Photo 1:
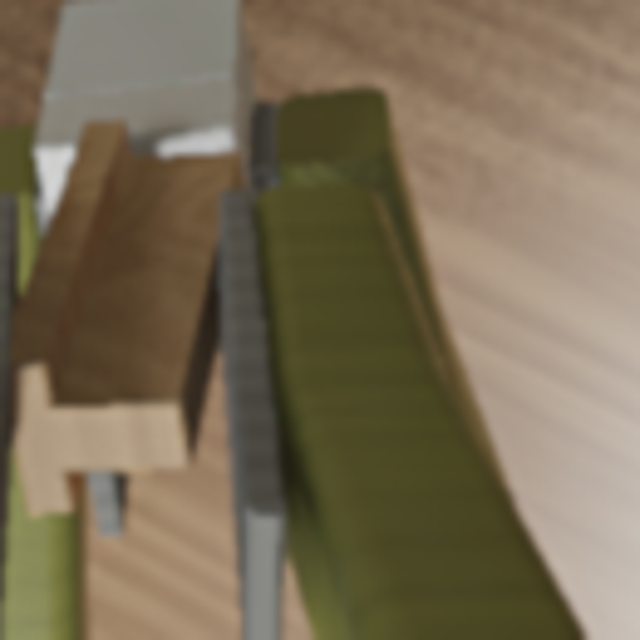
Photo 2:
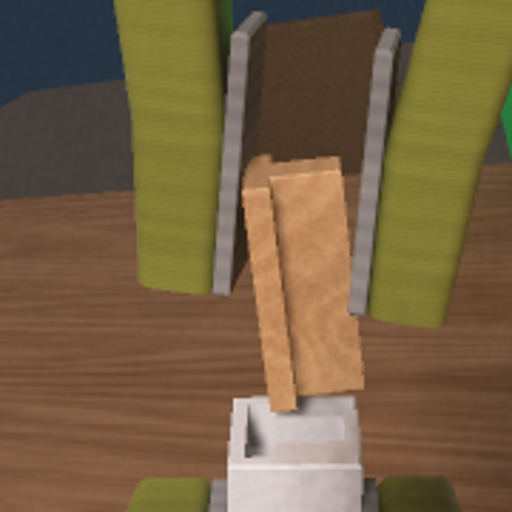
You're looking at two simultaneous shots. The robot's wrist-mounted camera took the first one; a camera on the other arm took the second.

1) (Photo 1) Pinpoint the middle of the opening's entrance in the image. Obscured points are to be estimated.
x=149, y=224

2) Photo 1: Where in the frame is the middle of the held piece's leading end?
x=171, y=182

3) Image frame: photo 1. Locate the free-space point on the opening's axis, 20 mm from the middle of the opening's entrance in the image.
x=132, y=389

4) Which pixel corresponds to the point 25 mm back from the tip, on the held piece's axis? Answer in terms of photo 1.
x=109, y=397

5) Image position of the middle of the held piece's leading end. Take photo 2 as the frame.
x=317, y=384

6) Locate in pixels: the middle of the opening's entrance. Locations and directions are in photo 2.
x=295, y=429

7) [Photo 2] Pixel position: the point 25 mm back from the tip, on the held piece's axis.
x=295, y=199

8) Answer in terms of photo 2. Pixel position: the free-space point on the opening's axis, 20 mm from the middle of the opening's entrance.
x=296, y=278

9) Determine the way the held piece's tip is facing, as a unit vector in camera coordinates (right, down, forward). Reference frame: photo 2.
[0.10, 0.96, 0.27]

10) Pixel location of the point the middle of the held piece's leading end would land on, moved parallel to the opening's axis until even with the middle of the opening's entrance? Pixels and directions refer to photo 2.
x=317, y=406

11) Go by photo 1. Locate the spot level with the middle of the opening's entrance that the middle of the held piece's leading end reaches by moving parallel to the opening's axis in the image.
x=173, y=160

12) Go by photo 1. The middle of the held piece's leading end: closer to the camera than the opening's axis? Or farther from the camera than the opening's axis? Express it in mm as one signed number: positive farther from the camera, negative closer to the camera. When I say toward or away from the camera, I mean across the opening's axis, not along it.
-6

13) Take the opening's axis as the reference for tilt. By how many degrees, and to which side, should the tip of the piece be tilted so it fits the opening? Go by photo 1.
6° to the left

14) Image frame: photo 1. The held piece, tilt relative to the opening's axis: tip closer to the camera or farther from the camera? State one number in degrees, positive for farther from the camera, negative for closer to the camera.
-2

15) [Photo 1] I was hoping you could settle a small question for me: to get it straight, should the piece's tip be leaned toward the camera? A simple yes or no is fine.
No
